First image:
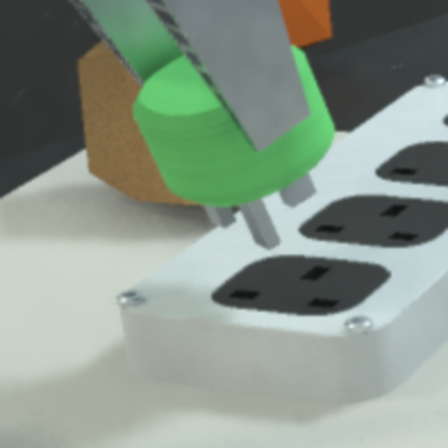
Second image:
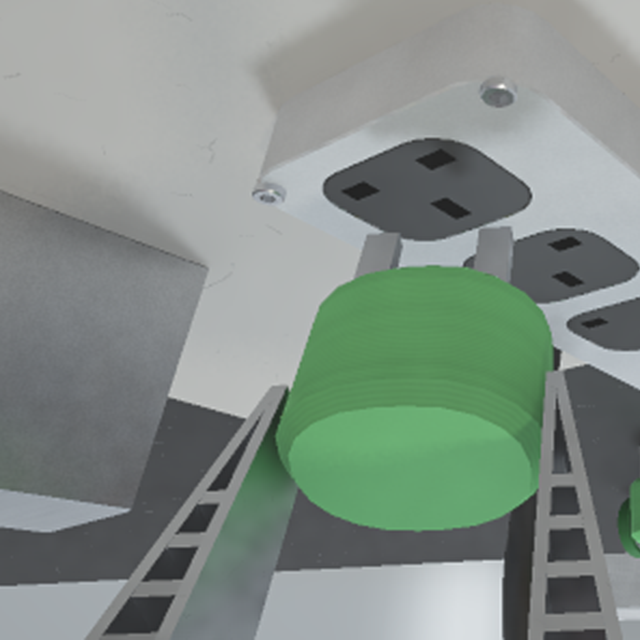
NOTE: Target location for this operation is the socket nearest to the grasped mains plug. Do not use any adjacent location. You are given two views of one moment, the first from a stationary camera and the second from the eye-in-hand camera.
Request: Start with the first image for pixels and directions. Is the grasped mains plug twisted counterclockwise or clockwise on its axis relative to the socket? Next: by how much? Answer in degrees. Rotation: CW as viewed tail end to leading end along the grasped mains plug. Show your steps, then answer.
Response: Across its leading end, its midline runs from [240, 237] to [313, 191]
Matched to the socket, that would run from [257, 240] to [296, 189]
So it's rolled about 31° clockwise
Answer: 31 degrees clockwise

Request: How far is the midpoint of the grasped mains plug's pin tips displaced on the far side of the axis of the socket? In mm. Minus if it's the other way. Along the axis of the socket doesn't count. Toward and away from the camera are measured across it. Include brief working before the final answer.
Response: The first image: leading end at [277, 214], socket at [301, 284]
The second image: leading end at [448, 268], socket at [428, 194]
Let g be the gap along the axis, d the offset away from the first image's camera, and s the offset to the right in the first image
s ≈ -4.0 mm
In the first image it looks 18.6 mm out along the axis: 0.92 g + 0.39 d = 18.6
In the second image it looks 6.2 mm across the axis (right is positive): 0.98 d - 0.21 s = 6.2
Solving: g = 17.9 mm, d = 5.5 mm
Answer: 5.5

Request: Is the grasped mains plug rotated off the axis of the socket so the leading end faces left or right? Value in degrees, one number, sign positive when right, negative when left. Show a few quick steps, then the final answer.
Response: Leading end at [277, 214]
20 mm back along its center line: [248, 149]
If it were straight, that would be at [268, 141]
The difference has a component of 20.9 px left
At about 4.11 px/mm, that's 20.9 / 4.11 = 5.1 mm
Its tail end leans asin(5.1 / 20) = 15° that way, so its leading end points right
Answer: 15

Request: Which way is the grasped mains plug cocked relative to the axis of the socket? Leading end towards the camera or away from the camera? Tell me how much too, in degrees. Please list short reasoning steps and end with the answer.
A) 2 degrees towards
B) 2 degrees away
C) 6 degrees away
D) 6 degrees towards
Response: If it were straight, the grasped mains plug would be seen about 69° from end-on
It's seen about 63° from end-on
Its tail end leans 69 - 63 = 6° towards the camera, so its leading end points away from the camera
Answer: C
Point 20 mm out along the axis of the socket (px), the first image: [293, 212]
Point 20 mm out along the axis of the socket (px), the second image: [415, 281]
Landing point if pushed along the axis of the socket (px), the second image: [457, 191]
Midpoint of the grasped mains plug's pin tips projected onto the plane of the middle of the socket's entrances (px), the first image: [285, 278]

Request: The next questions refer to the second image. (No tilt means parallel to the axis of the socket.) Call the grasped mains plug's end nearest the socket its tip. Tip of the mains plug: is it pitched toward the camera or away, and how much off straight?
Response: Away, 16°

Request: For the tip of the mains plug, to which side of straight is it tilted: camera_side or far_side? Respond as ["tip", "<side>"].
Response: ["tip", "far_side"]
